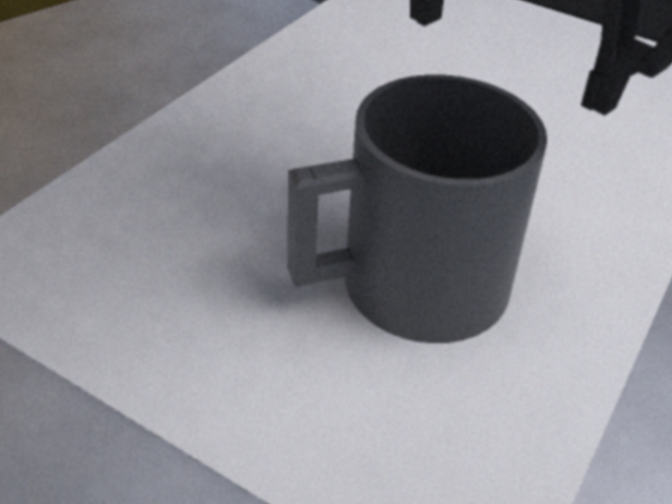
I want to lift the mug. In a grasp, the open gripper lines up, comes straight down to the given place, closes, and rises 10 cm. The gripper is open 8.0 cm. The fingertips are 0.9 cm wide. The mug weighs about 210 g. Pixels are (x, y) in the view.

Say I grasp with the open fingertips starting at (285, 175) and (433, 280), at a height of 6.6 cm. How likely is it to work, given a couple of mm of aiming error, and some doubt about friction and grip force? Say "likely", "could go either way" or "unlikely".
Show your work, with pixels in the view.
Way in: clear.
The fingers overlap it by 1.0 cm from their tips.
Width at the pads: 1.3 cm
Once gripped, the pads press on it head-on.
Weight: about 210 g
Center of mass: (424, 221), 5.3 cm horizontally from the middle of where it's gripped
The pads can hold that.
Answer: likely
